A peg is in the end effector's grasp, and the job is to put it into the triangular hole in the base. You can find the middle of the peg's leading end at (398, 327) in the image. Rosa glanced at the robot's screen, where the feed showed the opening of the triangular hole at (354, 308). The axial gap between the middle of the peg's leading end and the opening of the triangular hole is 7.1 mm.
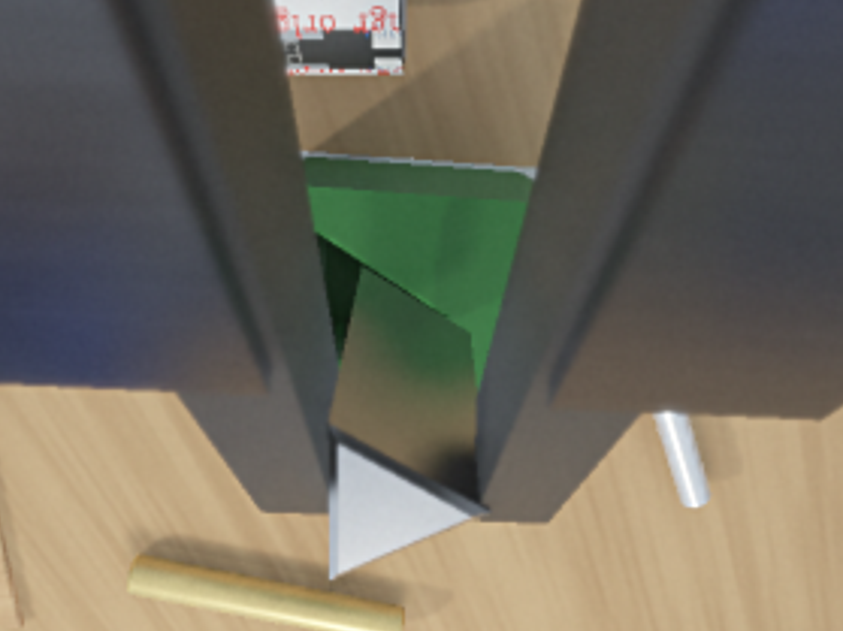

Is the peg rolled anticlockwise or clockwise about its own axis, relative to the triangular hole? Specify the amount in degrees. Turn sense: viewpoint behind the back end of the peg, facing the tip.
anticlockwise, 1.3 degrees

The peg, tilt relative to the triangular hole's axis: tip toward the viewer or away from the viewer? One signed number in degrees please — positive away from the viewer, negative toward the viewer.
-2.4

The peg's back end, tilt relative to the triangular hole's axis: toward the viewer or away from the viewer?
away
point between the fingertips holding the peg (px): (407, 458)
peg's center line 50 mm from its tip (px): (386, 468)
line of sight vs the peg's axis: 21.2 degrees
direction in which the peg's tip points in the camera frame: [0.01, -0.49, 0.87]
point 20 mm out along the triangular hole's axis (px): (345, 346)
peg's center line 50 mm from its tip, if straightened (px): (386, 454)
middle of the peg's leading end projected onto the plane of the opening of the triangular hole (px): (399, 314)
